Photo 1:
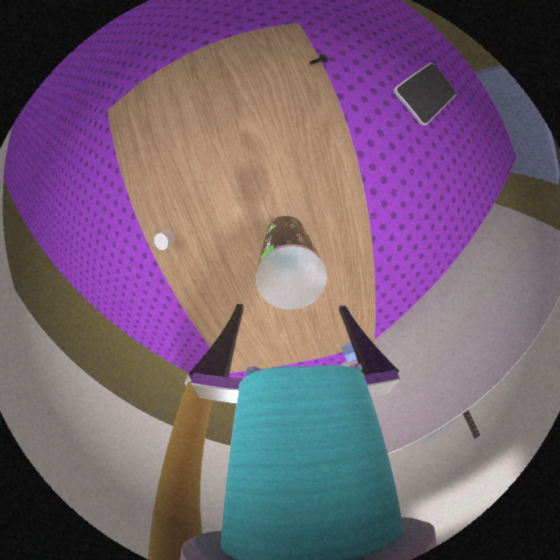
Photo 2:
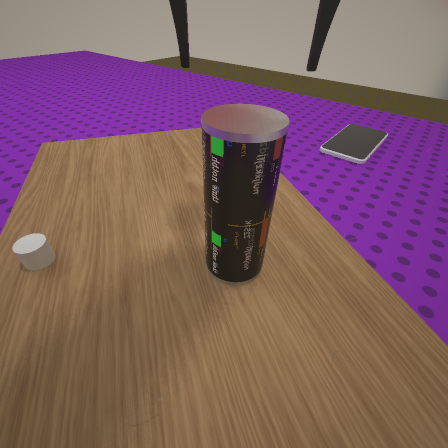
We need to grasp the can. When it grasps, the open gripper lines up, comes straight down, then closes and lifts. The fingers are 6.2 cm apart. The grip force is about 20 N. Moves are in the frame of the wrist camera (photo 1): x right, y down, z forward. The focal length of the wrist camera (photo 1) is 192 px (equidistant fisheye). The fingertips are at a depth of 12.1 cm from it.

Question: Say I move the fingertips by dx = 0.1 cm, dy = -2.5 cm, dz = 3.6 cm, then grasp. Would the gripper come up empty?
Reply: No.

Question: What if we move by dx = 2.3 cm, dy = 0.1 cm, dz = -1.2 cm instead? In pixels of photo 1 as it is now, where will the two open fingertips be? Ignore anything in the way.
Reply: (279, 311) and (378, 310)

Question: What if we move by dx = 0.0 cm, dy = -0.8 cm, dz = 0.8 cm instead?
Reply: (245, 292) and (336, 294)
